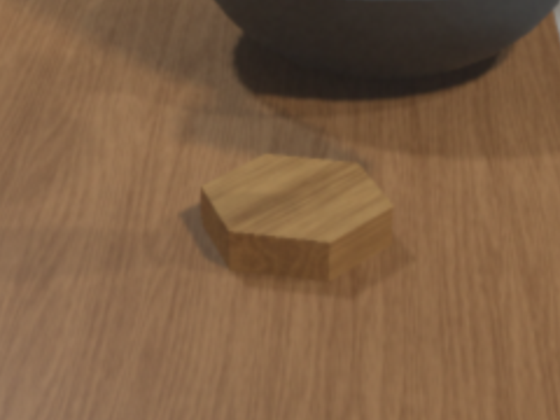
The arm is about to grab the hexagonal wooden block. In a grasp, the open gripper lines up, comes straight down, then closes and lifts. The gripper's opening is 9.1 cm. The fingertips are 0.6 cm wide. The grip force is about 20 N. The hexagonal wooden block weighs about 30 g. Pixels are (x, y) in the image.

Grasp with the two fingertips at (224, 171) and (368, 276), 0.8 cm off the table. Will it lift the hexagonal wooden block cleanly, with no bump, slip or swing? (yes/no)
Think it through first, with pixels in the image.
Way in: clear.
The fingers overlap it by 0.8 cm from their tips.
Width at the pads: 6.3 cm
Once gripped, the pads press on it about 15° from head-on.
Weight: about 30 g
Center of mass: (295, 214), 0.4 cm horizontally from the middle of where it's gripped
The pads can hold that.
Answer: yes
